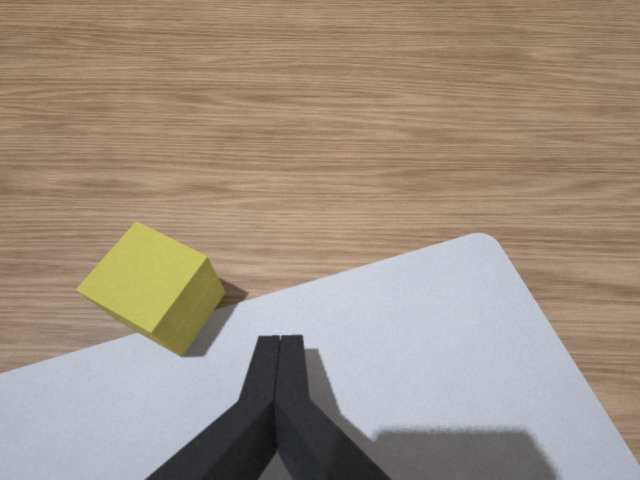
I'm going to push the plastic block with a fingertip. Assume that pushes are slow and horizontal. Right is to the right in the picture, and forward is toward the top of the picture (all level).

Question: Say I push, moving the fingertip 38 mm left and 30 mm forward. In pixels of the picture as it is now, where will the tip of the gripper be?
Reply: [185, 277]

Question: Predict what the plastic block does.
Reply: It slides, and turns counterclockwise by about 20° (seen from above).

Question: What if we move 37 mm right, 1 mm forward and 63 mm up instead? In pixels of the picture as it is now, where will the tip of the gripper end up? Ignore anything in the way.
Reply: [442, 285]
